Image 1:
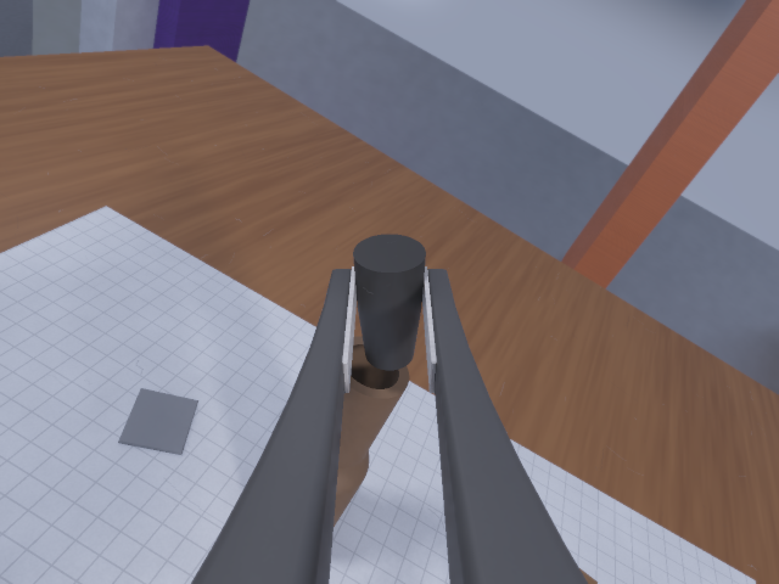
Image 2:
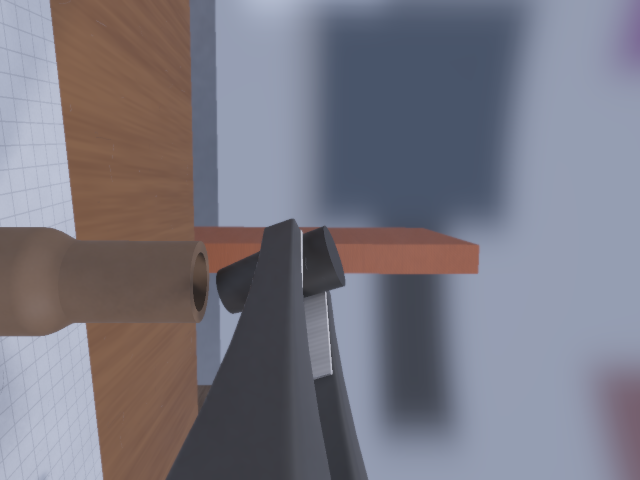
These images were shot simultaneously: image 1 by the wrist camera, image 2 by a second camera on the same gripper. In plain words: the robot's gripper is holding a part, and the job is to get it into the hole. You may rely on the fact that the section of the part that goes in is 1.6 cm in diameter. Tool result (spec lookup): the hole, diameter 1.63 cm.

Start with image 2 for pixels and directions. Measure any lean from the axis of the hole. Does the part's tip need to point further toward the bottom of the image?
No
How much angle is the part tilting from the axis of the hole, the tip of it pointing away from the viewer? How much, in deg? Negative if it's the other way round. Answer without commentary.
13
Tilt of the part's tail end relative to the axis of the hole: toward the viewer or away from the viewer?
Toward
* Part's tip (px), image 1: (389, 353)
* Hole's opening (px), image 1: (371, 365)
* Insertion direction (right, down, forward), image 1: [-0.37, 0.74, 0.56]
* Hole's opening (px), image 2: (200, 281)
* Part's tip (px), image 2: (227, 291)
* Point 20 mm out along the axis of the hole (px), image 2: (272, 281)
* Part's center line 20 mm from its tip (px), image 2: (294, 269)
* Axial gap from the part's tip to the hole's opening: 7 mm
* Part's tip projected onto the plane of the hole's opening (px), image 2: (200, 291)
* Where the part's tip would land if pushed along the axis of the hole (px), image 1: (379, 371)
